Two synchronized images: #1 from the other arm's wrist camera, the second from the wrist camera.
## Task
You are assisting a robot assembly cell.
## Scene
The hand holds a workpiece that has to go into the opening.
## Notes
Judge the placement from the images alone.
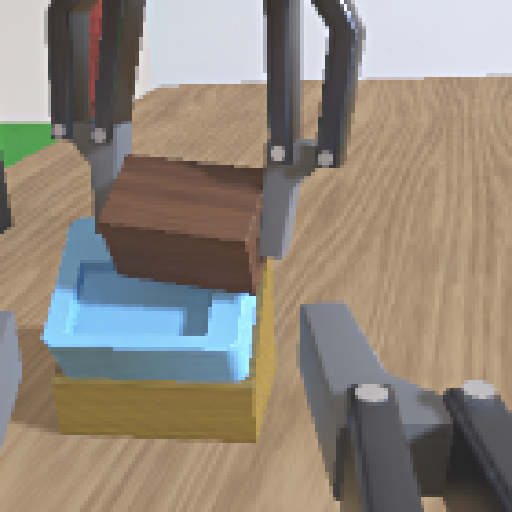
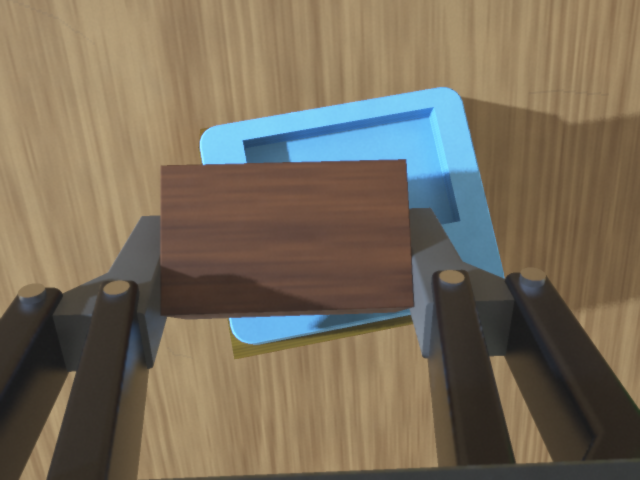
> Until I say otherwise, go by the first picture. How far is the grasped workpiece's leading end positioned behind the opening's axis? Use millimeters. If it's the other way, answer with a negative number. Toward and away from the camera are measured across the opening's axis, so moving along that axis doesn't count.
7
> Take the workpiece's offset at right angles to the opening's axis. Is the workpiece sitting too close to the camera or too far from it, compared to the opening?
Too far
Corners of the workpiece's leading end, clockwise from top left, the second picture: x=186, y=196, x=388, y=190, x=394, y=312, x=187, y=319
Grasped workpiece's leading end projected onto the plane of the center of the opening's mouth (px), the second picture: x=290, y=256
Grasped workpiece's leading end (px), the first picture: x=197, y=251
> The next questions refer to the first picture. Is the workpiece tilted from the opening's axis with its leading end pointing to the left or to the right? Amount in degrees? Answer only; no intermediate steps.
Left, 1°
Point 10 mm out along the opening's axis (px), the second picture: x=354, y=170
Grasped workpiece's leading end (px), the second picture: x=289, y=253
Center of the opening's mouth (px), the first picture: x=141, y=296
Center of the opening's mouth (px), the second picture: x=351, y=180
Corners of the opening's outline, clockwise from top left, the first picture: x=81, y=260, x=217, y=260, x=207, y=336, x=64, y=333
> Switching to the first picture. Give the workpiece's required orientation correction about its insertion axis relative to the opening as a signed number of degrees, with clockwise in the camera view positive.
-9°
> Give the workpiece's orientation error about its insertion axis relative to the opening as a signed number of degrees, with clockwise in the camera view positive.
9°
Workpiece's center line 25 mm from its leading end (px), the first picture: x=185, y=205
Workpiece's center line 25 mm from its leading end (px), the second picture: x=286, y=239
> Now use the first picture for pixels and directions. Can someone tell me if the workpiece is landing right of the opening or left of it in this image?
It's landing right of it.
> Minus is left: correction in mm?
-24 mm
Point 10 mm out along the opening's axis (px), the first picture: x=134, y=280
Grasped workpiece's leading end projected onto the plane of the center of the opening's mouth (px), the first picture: x=200, y=258
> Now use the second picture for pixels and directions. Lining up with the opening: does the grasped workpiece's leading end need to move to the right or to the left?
Right
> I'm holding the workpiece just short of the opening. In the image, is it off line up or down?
down
